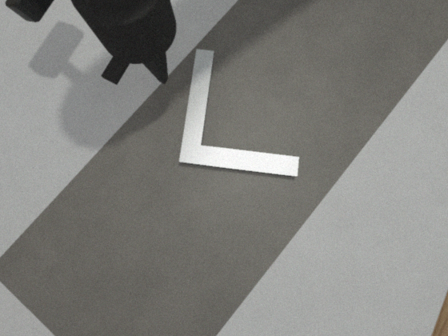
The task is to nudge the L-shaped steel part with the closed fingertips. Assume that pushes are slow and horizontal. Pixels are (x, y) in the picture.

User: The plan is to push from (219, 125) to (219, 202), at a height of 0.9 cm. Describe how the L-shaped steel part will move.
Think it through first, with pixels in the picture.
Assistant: In the picture, it goes mostly down.
The center of mass is at (219, 130).
The push's line passes through the center of mass.
Pushing down, through the center of mass, slides it with almost no turn.
Answer: It slides along with almost no turn.
